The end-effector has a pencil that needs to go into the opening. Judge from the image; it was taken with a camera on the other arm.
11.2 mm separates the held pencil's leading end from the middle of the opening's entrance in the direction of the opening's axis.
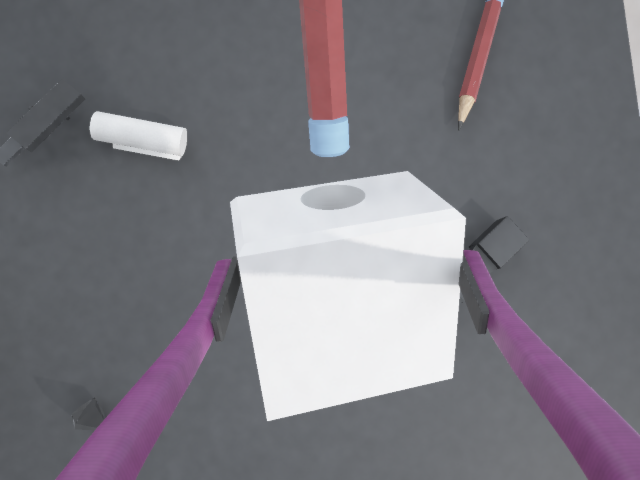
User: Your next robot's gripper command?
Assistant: It's lined up and straight, so slide it straight in.
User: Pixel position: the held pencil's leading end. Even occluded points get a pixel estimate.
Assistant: [330, 152]
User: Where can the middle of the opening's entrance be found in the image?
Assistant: [332, 196]
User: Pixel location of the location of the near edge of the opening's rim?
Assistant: [333, 209]
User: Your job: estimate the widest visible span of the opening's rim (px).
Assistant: 65 px
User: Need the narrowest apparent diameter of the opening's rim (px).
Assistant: 25 px
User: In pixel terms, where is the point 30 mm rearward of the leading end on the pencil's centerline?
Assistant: [321, 23]
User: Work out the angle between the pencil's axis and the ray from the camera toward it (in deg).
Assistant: 73.1°
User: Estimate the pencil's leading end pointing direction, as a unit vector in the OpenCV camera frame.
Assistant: [0.07, 0.88, 0.46]
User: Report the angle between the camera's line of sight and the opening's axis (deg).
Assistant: 67.7°
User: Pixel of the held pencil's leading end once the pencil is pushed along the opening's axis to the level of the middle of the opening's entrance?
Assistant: [332, 193]
